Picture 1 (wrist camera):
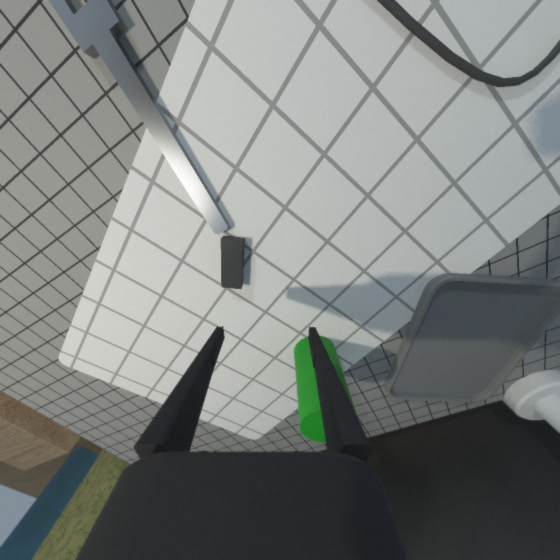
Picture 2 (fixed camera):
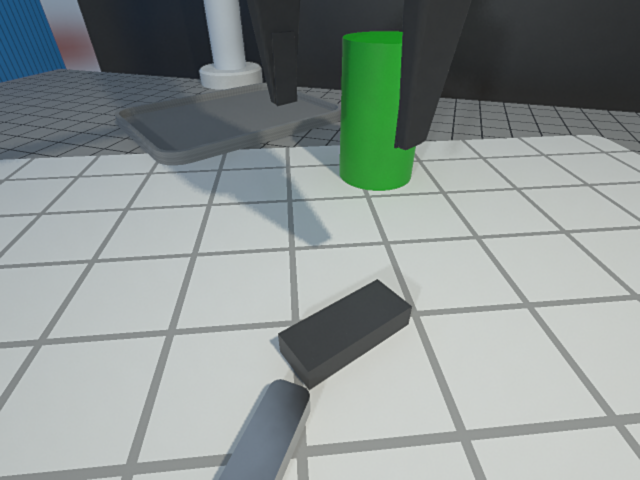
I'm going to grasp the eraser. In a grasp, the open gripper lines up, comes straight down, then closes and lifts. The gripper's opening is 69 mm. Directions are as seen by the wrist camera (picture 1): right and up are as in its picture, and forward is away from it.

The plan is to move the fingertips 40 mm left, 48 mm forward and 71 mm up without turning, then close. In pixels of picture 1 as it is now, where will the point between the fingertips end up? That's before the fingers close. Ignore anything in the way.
(231, 252)

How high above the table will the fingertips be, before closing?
4 mm

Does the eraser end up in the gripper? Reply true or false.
true

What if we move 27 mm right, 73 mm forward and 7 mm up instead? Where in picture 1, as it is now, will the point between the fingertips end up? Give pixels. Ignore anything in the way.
(293, 310)

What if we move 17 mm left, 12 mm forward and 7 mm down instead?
(248, 336)

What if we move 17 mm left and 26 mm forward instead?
(250, 325)

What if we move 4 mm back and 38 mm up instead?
(266, 285)

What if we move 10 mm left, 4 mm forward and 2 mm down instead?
(254, 333)

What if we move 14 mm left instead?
(249, 331)

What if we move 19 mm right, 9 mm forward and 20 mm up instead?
(288, 305)

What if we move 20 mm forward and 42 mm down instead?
(267, 372)
